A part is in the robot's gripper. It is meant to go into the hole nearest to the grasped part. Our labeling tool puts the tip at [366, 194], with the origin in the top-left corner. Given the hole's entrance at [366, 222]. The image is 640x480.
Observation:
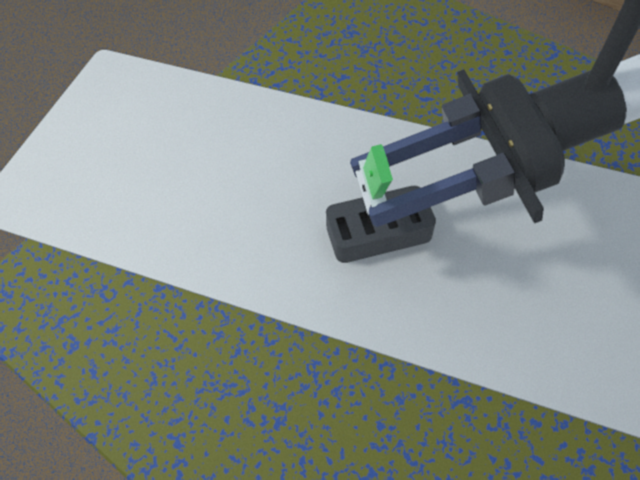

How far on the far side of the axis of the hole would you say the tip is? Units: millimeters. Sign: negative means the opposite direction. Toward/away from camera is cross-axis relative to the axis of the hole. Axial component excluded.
+4.4
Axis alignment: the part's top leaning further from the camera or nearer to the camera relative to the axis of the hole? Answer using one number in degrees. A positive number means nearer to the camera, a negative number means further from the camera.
+19.9
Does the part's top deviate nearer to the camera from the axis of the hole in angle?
yes
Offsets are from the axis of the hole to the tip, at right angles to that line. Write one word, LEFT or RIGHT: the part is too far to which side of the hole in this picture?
LEFT
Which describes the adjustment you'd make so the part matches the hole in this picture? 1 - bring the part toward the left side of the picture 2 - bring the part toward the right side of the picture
2
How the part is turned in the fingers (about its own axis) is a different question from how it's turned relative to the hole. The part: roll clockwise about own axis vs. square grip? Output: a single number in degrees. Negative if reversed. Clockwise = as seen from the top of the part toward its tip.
-0.5
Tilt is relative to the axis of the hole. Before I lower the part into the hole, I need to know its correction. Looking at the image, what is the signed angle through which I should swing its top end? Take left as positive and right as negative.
6.5°
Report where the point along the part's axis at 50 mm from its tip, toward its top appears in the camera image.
[376, 174]
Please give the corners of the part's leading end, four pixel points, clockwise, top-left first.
[360, 185], [367, 183], [373, 203], [366, 204]
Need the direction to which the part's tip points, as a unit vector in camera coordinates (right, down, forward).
[-0.04, 0.20, 0.98]
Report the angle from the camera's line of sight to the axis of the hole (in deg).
33.2°
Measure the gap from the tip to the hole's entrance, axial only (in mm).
31.7 mm
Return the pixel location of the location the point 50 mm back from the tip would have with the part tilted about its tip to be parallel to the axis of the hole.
[369, 150]
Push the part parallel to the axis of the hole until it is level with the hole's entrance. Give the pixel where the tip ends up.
[365, 218]
